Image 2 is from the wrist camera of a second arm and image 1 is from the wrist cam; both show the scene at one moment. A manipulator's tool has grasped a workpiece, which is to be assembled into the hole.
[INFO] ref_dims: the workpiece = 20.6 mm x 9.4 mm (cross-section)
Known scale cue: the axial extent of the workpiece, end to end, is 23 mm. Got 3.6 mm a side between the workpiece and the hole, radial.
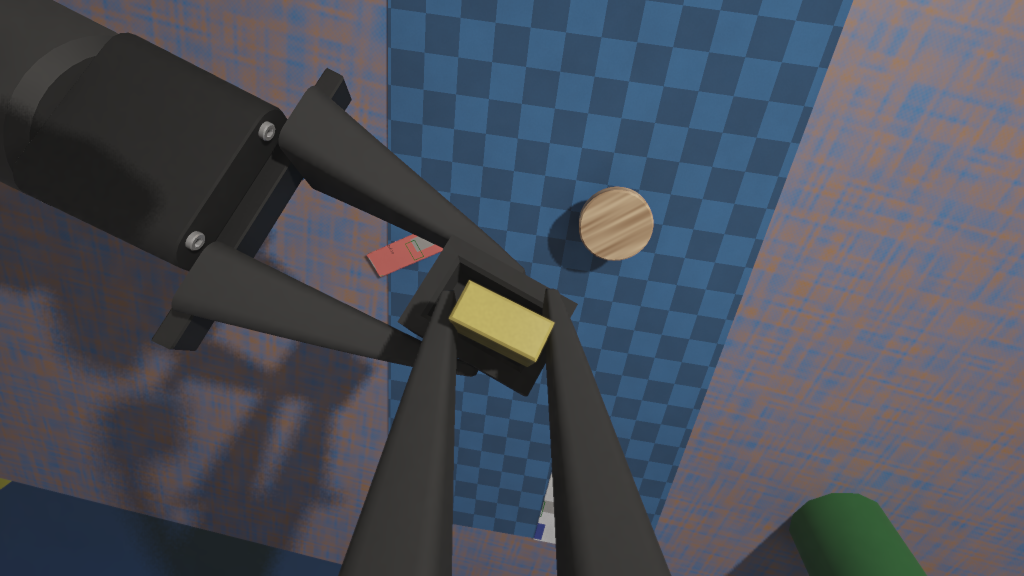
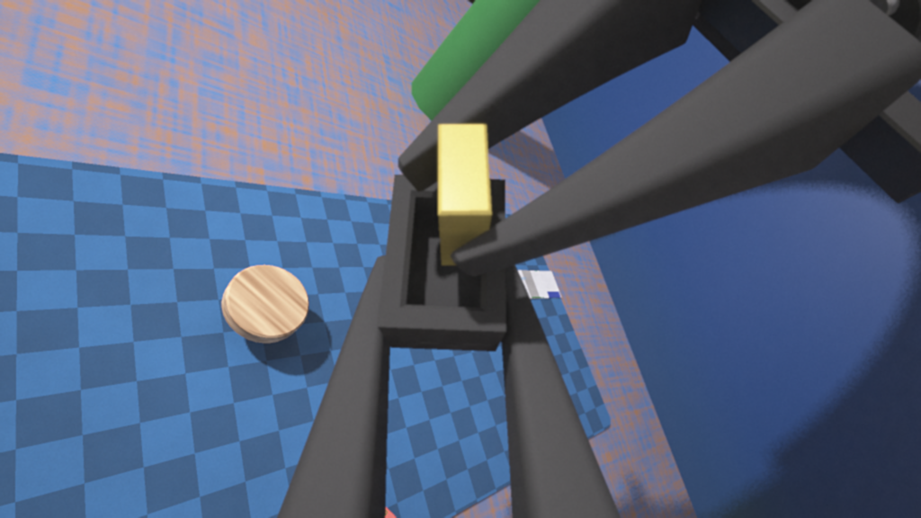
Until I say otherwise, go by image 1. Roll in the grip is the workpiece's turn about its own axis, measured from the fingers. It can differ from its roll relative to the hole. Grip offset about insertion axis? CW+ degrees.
+27.5°

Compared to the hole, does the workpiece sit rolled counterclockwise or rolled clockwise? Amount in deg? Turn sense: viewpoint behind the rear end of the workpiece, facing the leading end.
counterclockwise, 3.2°

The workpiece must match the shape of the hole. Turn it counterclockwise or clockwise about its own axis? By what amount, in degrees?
clockwise, 3.2°

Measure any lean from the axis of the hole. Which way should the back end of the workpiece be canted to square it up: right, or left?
It should be canted left.

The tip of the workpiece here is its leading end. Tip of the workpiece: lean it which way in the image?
Right

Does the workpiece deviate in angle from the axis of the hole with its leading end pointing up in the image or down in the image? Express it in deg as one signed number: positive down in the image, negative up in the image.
-0.5

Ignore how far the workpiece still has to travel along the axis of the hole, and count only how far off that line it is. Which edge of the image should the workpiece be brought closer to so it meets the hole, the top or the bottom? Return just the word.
top

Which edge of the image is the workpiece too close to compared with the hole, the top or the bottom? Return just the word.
bottom

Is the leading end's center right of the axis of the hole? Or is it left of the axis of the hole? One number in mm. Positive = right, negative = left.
+2.9
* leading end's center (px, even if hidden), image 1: [499, 333]
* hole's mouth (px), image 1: [488, 312]
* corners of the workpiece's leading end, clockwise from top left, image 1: [473, 302], [539, 335], [526, 364], [459, 330]
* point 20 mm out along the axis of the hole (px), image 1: [486, 297]
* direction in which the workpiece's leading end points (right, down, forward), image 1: [-0.07, 0.19, 0.98]
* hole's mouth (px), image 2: [446, 247]
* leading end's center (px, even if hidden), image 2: [461, 226]
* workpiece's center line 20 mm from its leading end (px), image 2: [463, 175]
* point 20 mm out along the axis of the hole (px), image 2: [445, 203]
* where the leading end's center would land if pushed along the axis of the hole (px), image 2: [461, 228]
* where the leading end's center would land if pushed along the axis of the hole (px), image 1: [499, 333]

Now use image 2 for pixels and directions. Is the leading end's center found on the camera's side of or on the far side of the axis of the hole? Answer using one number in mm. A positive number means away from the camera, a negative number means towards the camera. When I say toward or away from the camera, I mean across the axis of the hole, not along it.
+5.1
